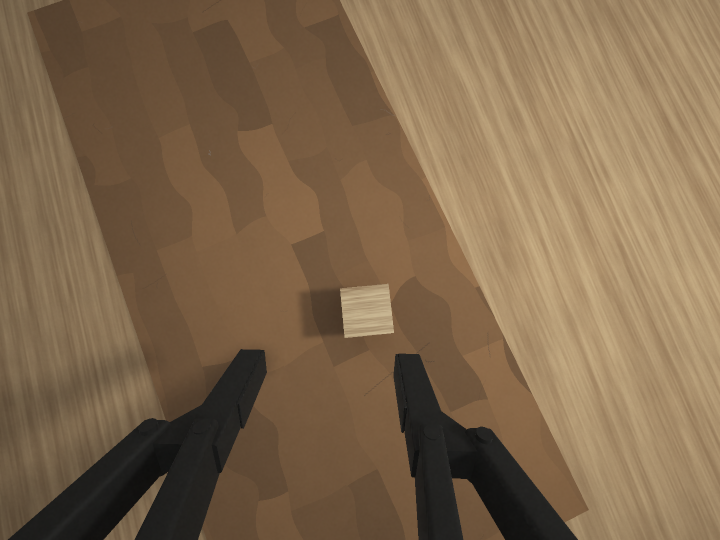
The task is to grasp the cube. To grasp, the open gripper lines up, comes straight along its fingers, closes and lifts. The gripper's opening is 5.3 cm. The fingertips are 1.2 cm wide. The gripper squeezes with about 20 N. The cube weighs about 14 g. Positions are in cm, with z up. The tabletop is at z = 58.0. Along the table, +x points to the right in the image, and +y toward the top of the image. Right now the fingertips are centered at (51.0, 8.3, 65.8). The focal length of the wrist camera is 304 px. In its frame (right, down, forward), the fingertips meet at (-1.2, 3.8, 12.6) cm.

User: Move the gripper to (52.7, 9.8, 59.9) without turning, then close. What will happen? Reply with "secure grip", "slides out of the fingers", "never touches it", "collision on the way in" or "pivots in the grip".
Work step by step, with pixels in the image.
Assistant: Open fingertips: (322, 320) and (409, 322)
Their height above the table: 1.9 cm
Way in: clear.
The fingers overlap it by 1.3 cm from their tips.
Width at the pads: 2.9 cm
Once gripped, the pads press on it head-on.
Weight: about 14 g
Center of mass: (366, 310)
The pads can hold that.
Answer: secure grip

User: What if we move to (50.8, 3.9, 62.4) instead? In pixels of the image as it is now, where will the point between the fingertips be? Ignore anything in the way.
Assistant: (331, 441)

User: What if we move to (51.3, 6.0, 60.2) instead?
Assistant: (343, 386)

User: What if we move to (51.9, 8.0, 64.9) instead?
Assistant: (351, 364)

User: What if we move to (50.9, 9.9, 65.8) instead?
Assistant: (329, 322)

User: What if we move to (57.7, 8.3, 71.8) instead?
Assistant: (609, 409)

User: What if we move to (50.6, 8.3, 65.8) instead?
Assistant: (320, 363)

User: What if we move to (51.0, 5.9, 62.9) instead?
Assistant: (334, 401)

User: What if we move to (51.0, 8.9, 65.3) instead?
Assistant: (331, 346)
